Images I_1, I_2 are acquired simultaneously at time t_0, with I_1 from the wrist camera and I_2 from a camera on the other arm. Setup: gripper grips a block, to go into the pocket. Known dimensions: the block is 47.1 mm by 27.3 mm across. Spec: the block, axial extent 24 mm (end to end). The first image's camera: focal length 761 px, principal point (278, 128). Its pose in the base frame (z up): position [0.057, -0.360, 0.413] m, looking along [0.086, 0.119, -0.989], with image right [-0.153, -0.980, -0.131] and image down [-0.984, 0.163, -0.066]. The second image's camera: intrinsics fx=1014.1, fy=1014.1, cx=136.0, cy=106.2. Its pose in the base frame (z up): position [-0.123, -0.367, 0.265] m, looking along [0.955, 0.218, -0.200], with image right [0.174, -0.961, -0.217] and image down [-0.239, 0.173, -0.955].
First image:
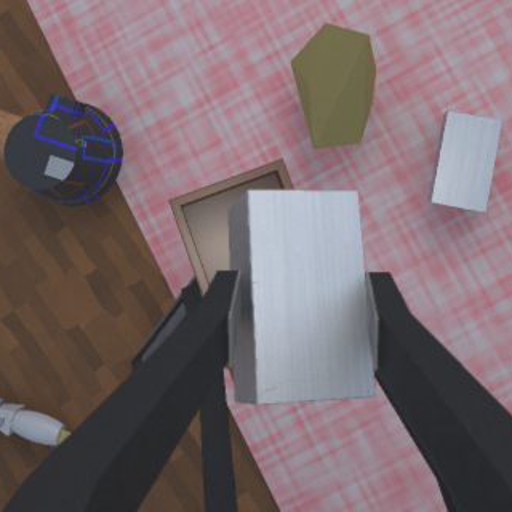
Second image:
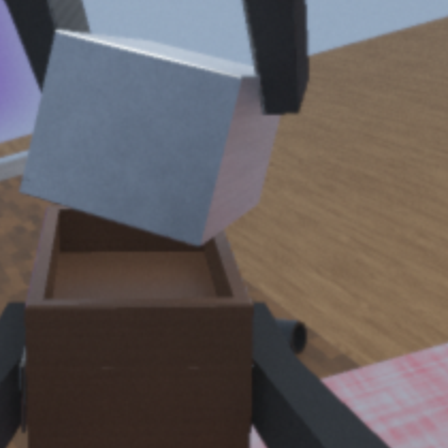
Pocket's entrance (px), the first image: (259, 270)
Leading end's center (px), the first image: (283, 300)
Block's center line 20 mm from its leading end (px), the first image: (305, 292)
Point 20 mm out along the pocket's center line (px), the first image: (263, 272)
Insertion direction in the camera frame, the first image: [-0.07, 0.16, 0.98]
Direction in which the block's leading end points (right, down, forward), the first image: [-0.26, 0.30, 0.92]
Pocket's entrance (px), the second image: (134, 247)
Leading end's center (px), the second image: (152, 199)
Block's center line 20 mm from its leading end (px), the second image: (181, 79)
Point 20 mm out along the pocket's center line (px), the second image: (134, 133)
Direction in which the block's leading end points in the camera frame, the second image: [-0.23, 0.97, 0.10]
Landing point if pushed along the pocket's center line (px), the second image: (152, 264)
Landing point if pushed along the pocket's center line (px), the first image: (280, 298)
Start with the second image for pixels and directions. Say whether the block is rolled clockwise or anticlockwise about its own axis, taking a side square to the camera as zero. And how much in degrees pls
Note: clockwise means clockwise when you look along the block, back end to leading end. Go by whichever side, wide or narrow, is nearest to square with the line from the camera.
Clockwise, 13°
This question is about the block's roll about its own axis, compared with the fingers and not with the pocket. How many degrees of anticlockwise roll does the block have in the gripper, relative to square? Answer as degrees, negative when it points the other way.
+4
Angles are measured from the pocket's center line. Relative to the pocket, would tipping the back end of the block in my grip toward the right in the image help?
No
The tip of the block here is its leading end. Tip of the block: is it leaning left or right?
Left.
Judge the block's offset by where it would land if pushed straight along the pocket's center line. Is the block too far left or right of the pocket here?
right
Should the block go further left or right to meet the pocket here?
left
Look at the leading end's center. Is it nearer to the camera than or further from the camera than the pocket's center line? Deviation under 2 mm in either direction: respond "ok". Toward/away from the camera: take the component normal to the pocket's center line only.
Nearer
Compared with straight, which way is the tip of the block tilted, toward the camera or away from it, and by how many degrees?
Toward the camera, 5°
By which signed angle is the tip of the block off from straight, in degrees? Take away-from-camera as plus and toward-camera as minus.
-5°
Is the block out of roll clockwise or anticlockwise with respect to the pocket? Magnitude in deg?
Clockwise, 19°
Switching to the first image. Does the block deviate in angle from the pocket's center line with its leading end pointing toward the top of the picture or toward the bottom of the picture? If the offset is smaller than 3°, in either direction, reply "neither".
Down
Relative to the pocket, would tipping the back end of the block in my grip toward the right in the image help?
No
